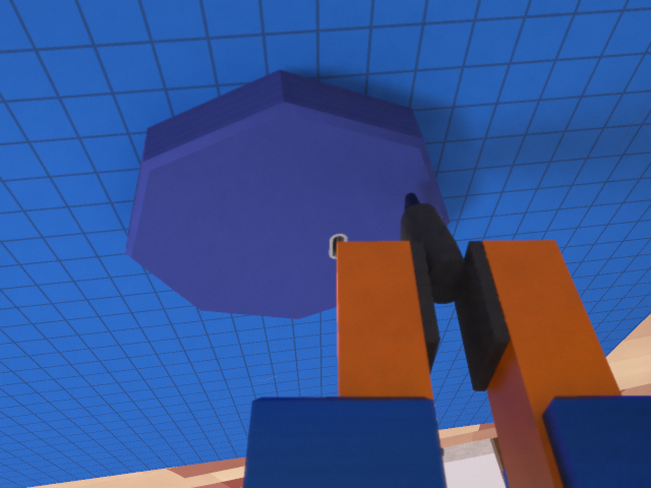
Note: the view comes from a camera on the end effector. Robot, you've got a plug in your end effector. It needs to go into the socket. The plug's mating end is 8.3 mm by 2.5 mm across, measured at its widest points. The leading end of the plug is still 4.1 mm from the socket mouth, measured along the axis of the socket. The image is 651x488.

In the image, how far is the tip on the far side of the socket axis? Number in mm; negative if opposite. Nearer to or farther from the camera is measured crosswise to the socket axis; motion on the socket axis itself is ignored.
-12.8
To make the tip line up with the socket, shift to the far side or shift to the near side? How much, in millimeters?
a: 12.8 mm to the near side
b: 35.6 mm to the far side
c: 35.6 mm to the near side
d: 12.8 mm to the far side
d
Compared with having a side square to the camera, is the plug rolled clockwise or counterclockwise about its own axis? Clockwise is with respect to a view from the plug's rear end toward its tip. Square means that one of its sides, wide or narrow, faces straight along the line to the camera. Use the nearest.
clockwise
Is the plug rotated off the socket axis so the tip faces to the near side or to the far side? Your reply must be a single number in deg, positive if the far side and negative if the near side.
18
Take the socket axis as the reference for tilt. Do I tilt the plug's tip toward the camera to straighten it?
Yes.
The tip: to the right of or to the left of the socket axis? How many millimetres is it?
right, 18.2 mm
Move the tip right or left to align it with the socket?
left
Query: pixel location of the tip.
[409, 208]
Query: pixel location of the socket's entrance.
[338, 246]
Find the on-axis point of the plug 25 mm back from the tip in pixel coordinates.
[445, 278]
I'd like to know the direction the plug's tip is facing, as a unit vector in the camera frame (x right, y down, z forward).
[-0.12, -0.55, 0.82]
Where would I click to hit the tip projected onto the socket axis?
[340, 259]
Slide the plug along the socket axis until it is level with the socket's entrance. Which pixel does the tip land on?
[405, 195]
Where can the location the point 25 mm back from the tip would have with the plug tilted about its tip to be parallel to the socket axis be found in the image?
[440, 306]
